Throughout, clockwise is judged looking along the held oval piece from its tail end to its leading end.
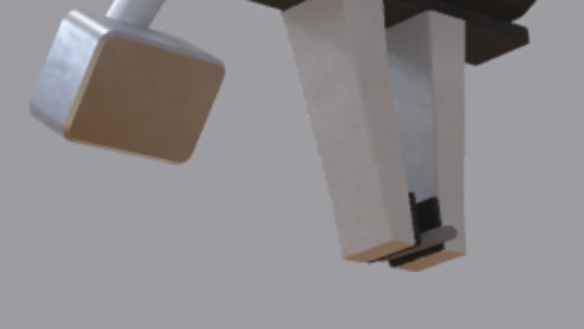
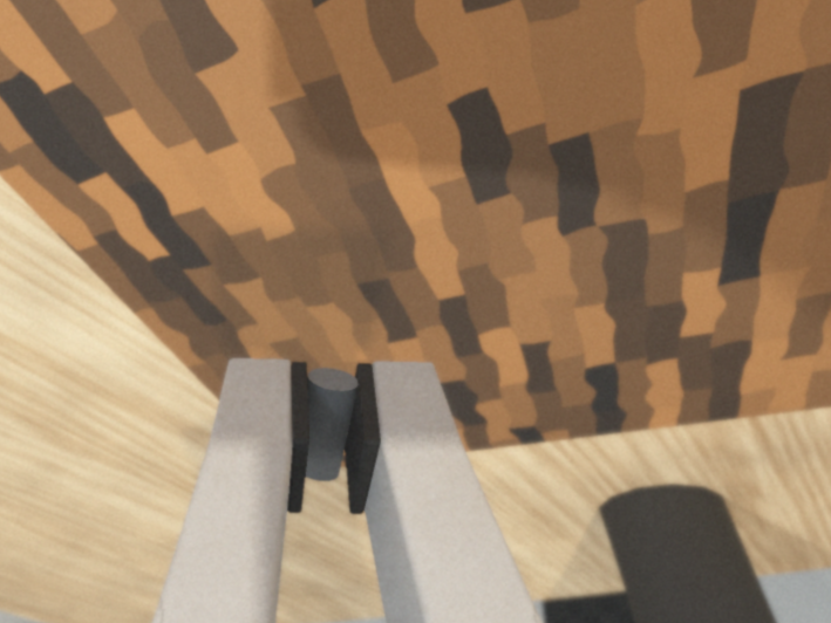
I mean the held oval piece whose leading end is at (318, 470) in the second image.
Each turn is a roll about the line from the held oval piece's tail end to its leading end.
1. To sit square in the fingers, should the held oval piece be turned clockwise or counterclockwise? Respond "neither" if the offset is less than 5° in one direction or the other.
counterclockwise
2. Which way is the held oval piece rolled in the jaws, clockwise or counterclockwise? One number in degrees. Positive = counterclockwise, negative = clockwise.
-12
